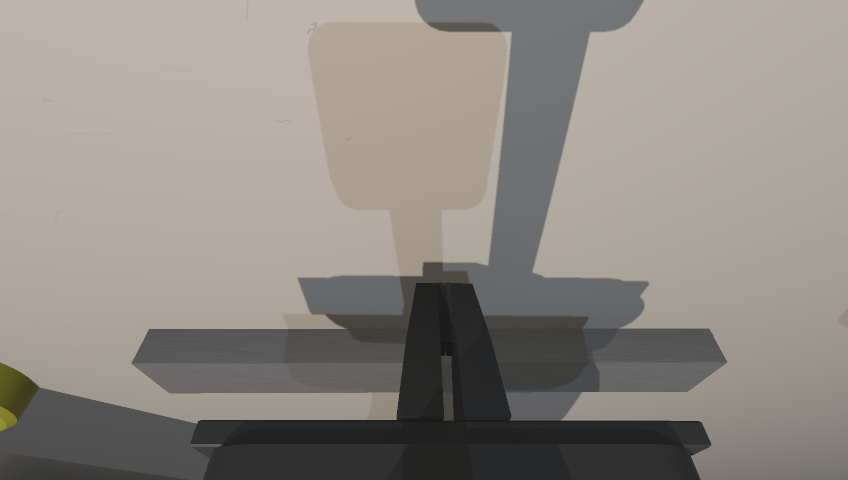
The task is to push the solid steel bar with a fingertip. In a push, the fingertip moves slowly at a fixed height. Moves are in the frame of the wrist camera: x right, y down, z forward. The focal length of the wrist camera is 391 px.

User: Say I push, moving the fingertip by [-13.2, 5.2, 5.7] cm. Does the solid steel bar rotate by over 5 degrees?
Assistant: Yes
